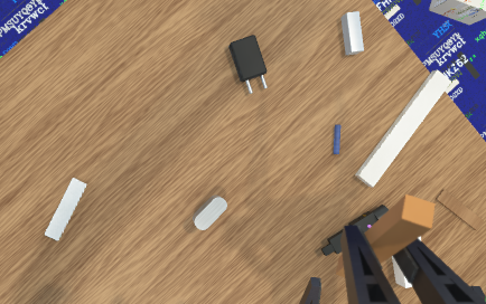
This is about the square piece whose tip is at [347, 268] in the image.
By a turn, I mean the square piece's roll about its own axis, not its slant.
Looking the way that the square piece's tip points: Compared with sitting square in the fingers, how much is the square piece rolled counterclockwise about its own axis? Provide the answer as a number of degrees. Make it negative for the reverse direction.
-21.6
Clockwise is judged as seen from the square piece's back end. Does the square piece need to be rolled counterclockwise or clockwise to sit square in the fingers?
Counterclockwise
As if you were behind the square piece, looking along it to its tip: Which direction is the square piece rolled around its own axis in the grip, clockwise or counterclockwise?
Clockwise
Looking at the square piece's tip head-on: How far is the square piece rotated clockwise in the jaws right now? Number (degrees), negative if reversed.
-21.6
